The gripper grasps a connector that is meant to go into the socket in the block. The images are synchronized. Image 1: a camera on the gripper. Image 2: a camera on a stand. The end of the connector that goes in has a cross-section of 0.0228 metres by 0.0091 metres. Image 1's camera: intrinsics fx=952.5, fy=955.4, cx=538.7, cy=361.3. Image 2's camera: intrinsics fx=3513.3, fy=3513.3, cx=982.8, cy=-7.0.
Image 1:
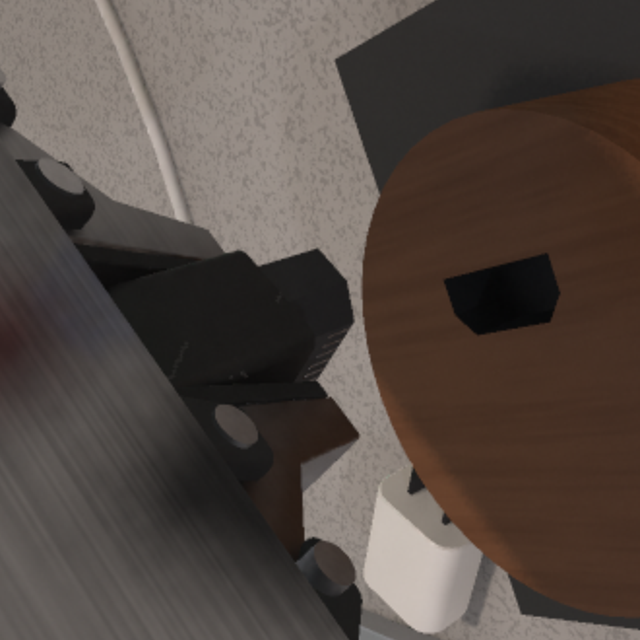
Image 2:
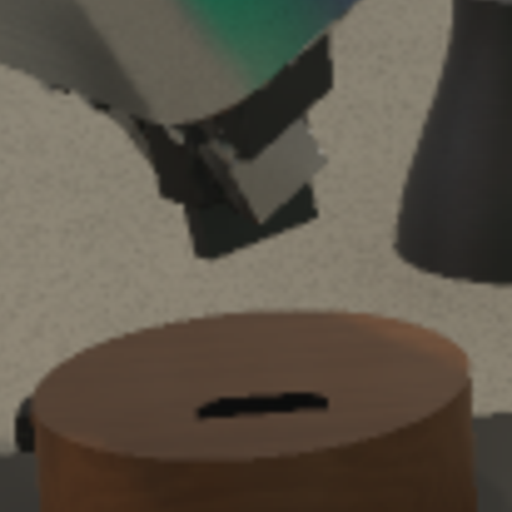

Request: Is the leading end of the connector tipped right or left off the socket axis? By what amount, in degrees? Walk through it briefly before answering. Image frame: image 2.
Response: Leading end at (252, 236)
10 mm back along its center line: (240, 184)
If it were straight, that would be at (249, 183)
The difference has a component of 8.8 px left
At about 5.71 px/mm, that's 8.8 / 5.71 = 1.5 mm
Its rear end leans asin(1.5 / 10) = 9° that way, so its leading end points right
Answer: Right, 9°
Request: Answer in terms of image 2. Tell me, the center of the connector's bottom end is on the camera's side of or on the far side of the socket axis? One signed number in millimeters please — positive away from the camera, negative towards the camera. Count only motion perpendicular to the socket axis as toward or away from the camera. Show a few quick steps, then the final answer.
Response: Image 2: leading end at (252, 236), socket at (262, 404)
Image 1: leading end at (307, 335), socket at (502, 298)
Let g be the gap along the axis, d the offset away from image 2's camera, and s the offset to the right in image 2
s ≈ 0.0 mm
In image 2 it looks 30.1 mm out along the axis: 0.94 g + 0.35 d = 30.1
In image 1 it looks -5.2 mm across the axis (down is positive): 0.99 d - 0.12 s = -5.2
Solving: g = 34.0 mm, d = -5.3 mm
Answer: -5.3
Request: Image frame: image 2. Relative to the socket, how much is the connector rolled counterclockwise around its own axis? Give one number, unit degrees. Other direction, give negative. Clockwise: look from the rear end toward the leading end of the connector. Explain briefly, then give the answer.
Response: Across its leading end, its midline runs from (197, 258) to (305, 214)
Matched to the socket, that would run from (188, 250) to (315, 222)
So it's rolled about 31° counterclockwise
Answer: 31
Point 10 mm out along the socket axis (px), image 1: (455, 317)
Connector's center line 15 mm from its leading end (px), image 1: (211, 373)
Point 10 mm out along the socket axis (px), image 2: (259, 353)
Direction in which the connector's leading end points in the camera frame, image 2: [0.16, 0.95, 0.27]
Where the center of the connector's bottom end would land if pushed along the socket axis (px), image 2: (263, 414)
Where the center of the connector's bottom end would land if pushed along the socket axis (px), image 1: (491, 265)
